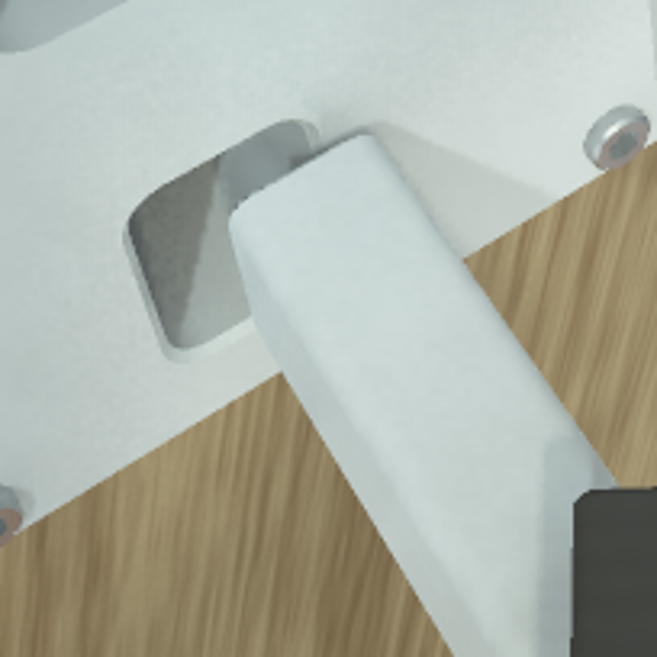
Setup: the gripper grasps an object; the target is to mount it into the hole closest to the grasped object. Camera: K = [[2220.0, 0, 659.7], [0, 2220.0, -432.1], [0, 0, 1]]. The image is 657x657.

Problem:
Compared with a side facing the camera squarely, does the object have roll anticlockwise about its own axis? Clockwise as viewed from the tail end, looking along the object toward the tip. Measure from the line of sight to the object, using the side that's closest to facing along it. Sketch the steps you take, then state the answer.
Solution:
Across its tip, its midline runs from (245, 269) to (378, 192)
Square to the camera, that would run from (248, 276) to (375, 185)
So it's rolled about 11° clockwise
Final answer: No
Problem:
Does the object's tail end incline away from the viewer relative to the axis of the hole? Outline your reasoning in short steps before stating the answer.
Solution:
If it were straight, the object would be seen about 56° from end-on
It's seen about 59° from end-on
Its tail end leans 59 - 56 = 3° away from the viewer, so its tip points toward the viewer
Final answer: Yes
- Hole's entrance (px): (240, 243)
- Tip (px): (312, 230)
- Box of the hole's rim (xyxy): [123, 113, 344, 369]
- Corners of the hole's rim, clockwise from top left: (123, 214), (304, 113), (344, 270), (178, 369)
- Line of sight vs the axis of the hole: 55 degrees
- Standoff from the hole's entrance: 1.7 mm
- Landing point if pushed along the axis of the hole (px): (299, 211)
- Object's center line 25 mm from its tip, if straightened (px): (531, 553)
